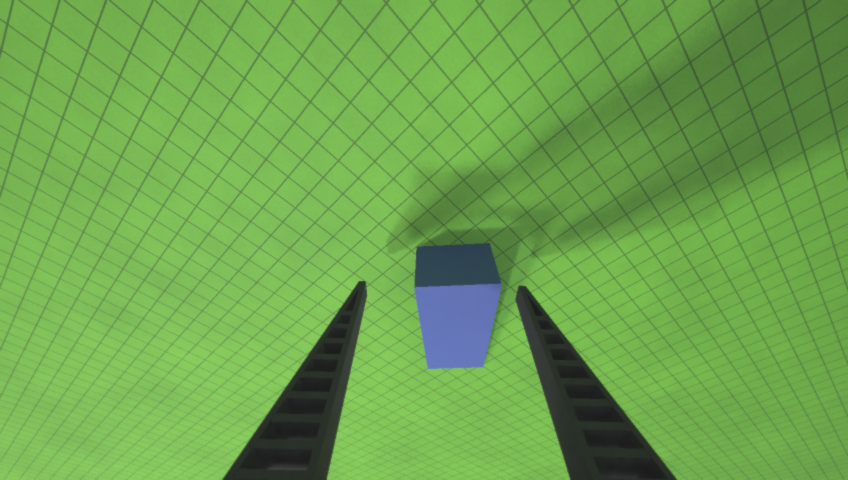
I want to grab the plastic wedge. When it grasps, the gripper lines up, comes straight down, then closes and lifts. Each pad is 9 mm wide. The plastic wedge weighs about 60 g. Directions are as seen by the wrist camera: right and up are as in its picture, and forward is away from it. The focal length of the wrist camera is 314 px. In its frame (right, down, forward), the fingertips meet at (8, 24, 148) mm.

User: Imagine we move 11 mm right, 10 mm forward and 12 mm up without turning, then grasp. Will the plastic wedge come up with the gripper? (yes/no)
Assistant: yes

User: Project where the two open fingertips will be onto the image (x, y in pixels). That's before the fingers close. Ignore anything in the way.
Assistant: (391, 261) and (531, 266)

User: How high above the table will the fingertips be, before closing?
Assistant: 9 mm
